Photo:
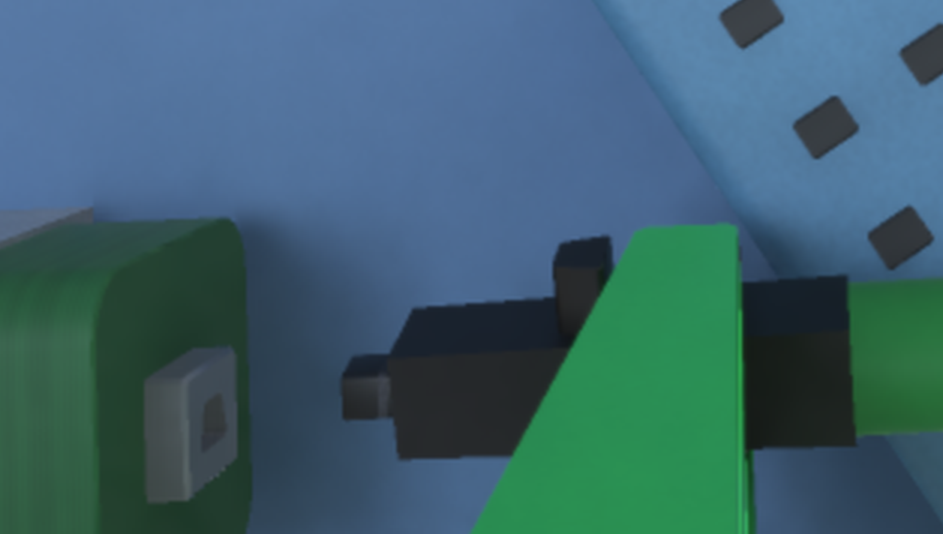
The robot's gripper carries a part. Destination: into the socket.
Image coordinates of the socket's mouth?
[213, 420]

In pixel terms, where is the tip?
[349, 385]

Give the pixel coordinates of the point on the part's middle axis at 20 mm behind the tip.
[585, 372]

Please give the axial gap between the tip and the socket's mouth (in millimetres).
15.2

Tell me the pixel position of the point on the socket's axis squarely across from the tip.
[382, 413]

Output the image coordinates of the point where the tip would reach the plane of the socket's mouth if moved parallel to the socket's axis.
[170, 392]

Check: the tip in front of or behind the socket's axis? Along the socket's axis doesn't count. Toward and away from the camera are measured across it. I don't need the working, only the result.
in front

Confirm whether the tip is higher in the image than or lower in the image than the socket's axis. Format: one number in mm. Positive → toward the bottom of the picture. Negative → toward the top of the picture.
-2.5

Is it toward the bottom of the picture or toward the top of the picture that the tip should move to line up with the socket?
down

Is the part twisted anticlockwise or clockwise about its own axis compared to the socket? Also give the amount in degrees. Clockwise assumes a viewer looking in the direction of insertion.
14 deg anticlockwise

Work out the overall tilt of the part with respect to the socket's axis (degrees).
1
